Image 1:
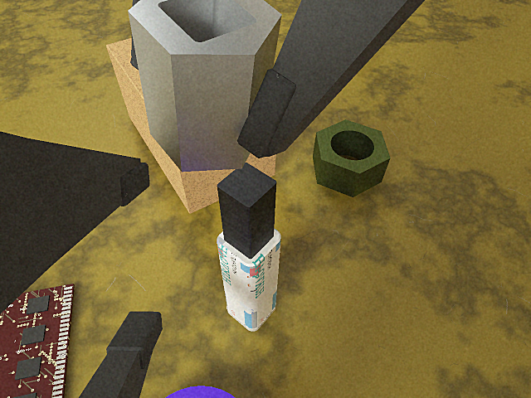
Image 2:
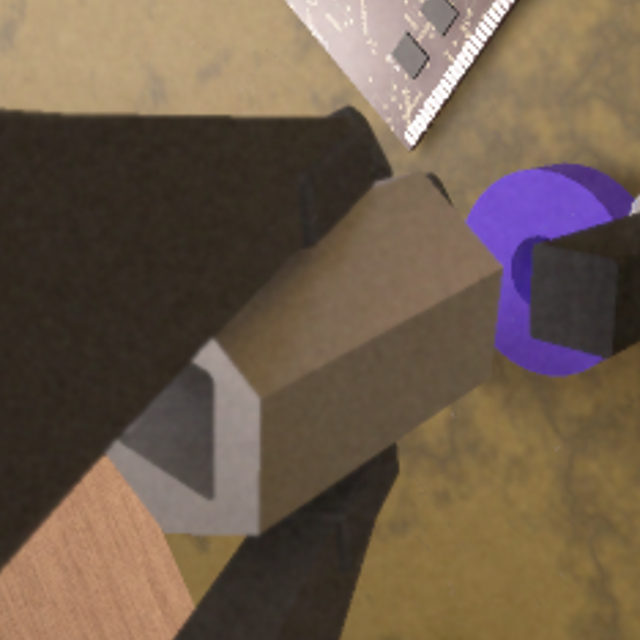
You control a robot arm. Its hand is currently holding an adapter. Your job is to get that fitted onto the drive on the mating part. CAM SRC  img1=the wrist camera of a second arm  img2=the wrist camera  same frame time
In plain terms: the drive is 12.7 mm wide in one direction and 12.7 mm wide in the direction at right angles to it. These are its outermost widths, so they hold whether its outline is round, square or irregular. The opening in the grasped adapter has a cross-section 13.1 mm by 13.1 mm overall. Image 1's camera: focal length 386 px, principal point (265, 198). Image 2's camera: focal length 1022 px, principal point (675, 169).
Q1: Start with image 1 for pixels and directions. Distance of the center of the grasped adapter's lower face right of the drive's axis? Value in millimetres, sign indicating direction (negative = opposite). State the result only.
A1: -9

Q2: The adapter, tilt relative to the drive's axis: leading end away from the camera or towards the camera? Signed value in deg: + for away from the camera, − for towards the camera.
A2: +6

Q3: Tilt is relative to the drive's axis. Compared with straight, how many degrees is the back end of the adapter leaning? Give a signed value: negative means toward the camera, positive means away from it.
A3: -6°

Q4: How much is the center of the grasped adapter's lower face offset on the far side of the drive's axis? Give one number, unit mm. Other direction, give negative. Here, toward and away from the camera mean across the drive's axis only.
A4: -1

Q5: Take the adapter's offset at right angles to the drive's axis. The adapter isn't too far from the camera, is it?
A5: No, it isn't.

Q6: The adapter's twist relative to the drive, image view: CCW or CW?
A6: CW

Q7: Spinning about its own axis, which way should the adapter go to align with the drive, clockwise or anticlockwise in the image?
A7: It should go anticlockwise.
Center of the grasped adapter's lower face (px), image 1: (208, 132)
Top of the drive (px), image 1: (246, 183)
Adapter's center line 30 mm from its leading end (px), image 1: (207, 16)
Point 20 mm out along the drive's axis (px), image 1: (244, 130)
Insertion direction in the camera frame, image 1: [-0.01, 0.63, 0.78]
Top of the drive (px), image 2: (571, 300)
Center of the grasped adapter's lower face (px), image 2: (414, 282)
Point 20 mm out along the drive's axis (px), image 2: (467, 343)
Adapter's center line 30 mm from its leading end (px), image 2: (168, 405)
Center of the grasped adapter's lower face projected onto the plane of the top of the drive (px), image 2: (527, 246)
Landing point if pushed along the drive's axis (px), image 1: (215, 188)

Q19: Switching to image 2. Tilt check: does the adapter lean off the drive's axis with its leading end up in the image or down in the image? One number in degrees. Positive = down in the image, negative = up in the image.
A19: -7
